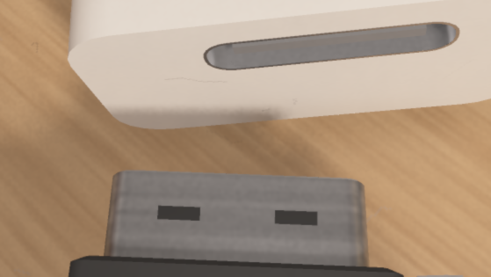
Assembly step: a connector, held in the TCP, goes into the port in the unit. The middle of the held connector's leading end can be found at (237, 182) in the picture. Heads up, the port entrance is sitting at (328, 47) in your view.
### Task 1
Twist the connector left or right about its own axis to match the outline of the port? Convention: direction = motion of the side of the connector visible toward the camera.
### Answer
left
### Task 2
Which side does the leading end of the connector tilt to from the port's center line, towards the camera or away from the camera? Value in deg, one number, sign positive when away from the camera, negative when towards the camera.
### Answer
+4
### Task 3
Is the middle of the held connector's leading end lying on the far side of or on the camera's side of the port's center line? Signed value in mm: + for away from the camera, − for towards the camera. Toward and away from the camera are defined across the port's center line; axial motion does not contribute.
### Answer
+3
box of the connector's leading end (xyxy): [110, 168, 367, 196]
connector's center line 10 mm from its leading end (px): (235, 266)
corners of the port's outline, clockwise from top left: (202, 46), (458, 20), (451, 47), (213, 70)
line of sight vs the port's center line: 64 deg
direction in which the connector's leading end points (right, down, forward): [0.04, -0.86, 0.51]
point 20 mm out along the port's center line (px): (344, 204)
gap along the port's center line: 16 mm
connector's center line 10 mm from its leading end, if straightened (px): (241, 267)
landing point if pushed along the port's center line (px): (233, 62)
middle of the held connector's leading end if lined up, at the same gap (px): (341, 170)
